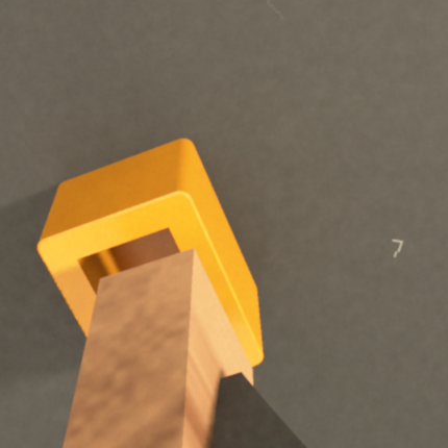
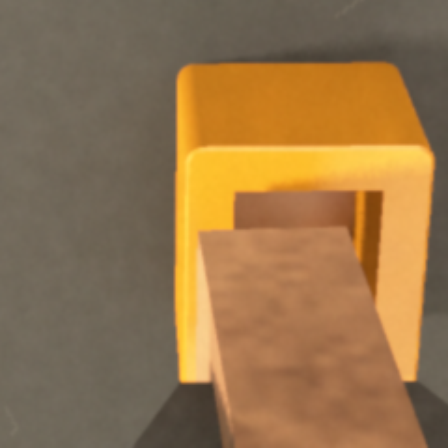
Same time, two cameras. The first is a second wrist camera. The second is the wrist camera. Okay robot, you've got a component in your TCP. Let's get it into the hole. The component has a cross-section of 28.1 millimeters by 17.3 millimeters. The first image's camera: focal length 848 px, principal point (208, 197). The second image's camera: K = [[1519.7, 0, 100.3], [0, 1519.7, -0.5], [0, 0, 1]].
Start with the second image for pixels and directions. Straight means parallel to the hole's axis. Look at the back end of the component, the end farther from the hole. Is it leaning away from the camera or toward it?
Toward it

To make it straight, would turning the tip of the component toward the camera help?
Yes

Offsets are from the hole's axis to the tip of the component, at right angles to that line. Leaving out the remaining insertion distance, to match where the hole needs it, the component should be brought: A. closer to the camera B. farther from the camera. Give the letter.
B

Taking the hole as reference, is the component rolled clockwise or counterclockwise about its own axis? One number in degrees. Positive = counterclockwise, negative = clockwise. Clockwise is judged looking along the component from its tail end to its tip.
0

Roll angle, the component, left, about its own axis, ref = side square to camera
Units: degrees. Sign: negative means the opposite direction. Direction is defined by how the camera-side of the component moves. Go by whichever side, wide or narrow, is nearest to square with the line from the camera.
-13

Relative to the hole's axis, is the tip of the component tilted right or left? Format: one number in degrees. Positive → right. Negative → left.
-2

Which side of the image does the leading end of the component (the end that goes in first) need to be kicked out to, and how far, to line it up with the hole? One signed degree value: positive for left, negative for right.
-2°
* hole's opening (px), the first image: (154, 305)
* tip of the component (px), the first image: (178, 323)
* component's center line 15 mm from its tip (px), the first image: (174, 382)
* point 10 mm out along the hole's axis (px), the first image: (150, 338)
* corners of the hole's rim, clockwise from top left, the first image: (76, 259), (168, 227), (227, 349), (140, 377)
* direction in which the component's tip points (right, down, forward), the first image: [0.02, -0.50, 0.87]
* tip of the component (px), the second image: (268, 331)
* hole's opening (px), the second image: (304, 292)
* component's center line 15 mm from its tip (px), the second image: (286, 406)
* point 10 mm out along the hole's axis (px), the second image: (313, 339)
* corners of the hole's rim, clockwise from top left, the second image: (234, 191), (383, 190), (370, 387), (228, 388)
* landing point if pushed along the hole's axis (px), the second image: (262, 291)
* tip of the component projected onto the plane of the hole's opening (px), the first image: (180, 297)

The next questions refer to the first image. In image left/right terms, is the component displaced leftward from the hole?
No

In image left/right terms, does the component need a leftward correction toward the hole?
Yes

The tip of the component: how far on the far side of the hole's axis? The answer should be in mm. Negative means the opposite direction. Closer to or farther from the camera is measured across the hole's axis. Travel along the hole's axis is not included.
-2

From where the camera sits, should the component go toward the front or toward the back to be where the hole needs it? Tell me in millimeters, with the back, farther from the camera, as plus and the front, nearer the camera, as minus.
+2 mm
